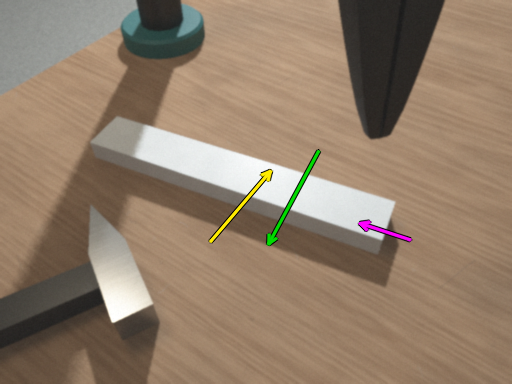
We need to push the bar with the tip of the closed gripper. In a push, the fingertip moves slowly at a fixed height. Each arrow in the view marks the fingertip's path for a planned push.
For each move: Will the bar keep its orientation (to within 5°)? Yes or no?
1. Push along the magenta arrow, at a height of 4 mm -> Yes
